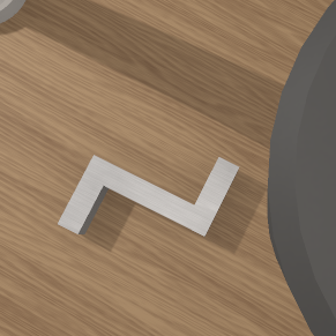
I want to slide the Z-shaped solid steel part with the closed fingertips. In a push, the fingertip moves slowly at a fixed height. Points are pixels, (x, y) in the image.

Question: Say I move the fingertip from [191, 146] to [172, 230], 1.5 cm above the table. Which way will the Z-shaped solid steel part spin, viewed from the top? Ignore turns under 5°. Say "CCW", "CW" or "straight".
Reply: CW
